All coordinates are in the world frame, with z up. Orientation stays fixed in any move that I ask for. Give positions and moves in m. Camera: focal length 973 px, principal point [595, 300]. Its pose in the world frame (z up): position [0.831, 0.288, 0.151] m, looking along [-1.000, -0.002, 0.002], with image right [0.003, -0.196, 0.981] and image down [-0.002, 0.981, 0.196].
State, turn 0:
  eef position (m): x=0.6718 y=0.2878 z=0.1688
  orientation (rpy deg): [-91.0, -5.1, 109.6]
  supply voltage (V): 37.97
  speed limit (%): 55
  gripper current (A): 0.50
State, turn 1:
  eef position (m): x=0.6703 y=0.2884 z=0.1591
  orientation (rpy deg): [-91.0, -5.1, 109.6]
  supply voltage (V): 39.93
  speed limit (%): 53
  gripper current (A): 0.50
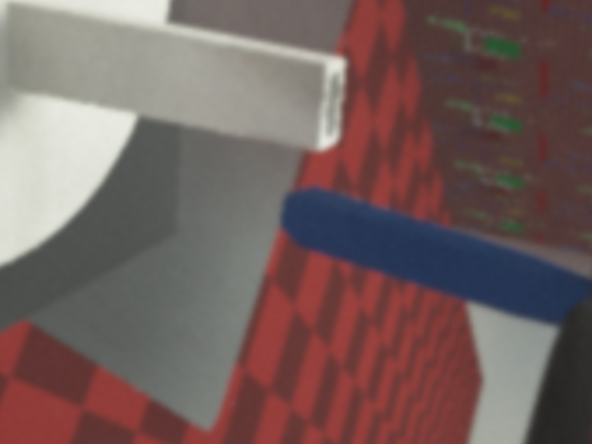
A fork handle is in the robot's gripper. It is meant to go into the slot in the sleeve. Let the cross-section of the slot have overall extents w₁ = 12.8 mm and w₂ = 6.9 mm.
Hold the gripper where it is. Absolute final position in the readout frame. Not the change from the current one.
x=0.6703 y=0.2884 z=0.1591

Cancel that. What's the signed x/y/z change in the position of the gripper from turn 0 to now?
x=-0.0015 y=0.0006 z=-0.0097

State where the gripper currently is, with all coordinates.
x=0.6703 y=0.2884 z=0.1591
